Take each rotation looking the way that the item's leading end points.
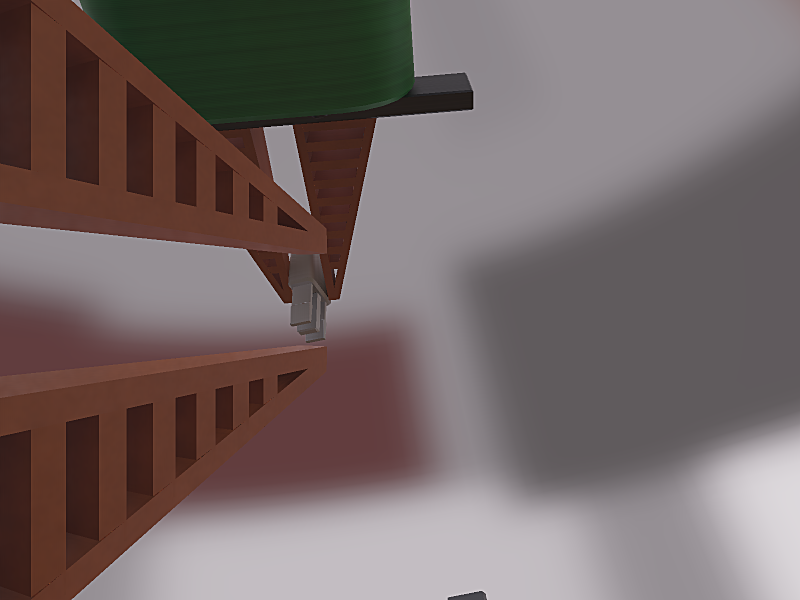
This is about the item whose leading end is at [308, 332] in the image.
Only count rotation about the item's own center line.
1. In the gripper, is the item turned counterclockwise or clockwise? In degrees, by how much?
clockwise, 13.0°
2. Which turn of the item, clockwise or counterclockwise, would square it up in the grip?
counterclockwise
